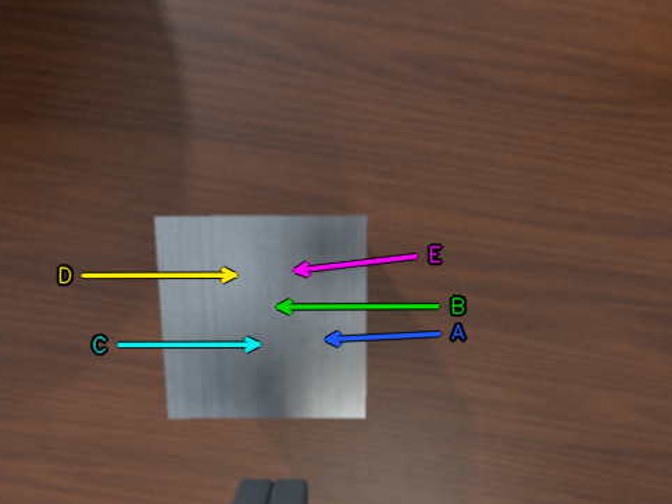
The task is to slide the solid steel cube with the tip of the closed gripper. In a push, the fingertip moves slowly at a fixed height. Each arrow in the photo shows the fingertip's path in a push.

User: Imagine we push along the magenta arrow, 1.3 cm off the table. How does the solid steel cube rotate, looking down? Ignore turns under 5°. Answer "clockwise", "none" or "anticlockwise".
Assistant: anticlockwise
